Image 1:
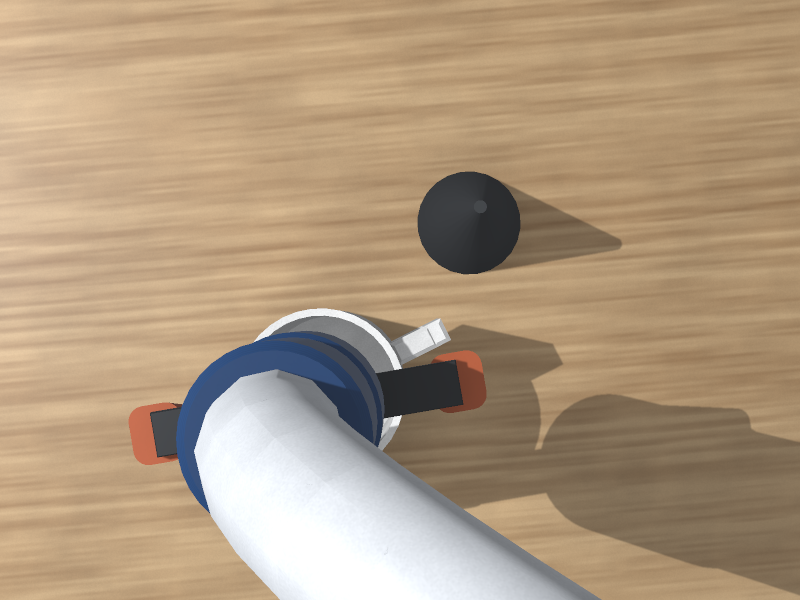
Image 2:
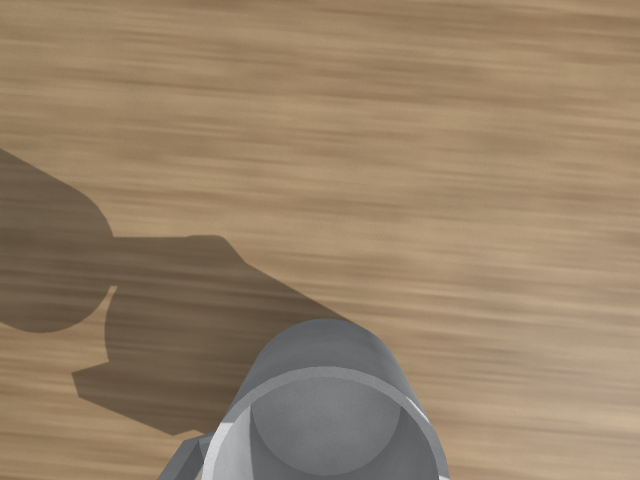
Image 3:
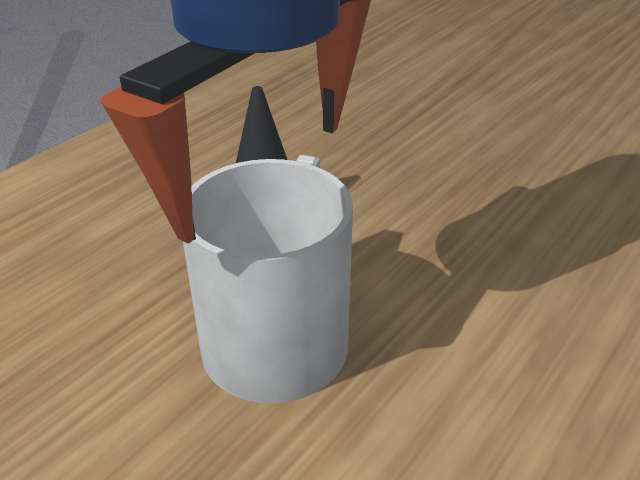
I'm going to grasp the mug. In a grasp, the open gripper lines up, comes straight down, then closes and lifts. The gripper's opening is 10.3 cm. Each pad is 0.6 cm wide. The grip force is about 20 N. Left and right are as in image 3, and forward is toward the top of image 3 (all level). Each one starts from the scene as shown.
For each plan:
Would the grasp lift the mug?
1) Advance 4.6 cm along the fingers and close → Yes
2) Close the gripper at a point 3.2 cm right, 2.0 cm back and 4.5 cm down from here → No
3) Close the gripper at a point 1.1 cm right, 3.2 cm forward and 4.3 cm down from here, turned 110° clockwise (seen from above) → Yes
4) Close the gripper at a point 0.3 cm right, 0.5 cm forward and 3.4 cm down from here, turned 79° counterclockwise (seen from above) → Yes
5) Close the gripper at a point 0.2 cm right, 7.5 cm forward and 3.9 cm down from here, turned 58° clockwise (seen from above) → No
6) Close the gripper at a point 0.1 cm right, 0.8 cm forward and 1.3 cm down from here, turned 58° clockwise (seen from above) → No
